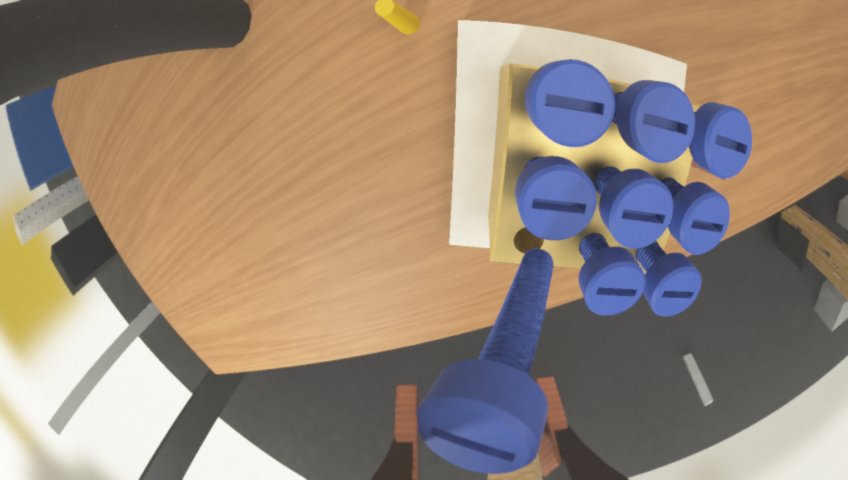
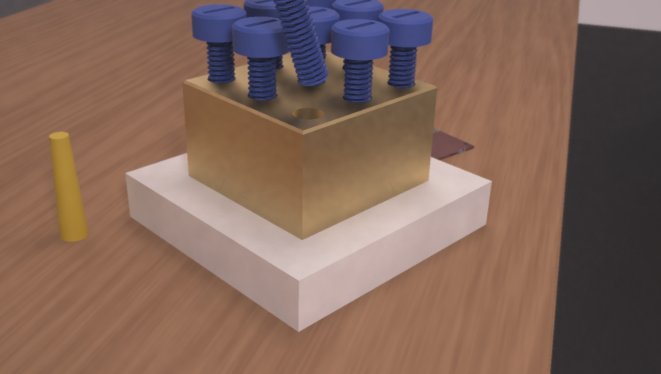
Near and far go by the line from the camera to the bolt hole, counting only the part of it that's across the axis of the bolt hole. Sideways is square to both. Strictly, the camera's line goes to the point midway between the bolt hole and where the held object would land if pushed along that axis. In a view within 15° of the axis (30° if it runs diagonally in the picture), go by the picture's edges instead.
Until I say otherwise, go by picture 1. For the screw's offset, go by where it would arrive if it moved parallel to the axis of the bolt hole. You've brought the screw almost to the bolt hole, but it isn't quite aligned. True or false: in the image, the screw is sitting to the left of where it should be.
False
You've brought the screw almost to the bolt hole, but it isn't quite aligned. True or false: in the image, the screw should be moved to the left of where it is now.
True
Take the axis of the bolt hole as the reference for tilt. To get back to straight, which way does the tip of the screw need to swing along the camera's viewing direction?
Toward the camera
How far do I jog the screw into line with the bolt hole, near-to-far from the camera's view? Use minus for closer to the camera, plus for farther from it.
-2.8 mm
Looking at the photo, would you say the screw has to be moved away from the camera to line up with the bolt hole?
No
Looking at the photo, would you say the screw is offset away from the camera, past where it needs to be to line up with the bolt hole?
Yes
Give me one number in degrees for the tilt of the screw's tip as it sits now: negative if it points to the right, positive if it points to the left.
-13°
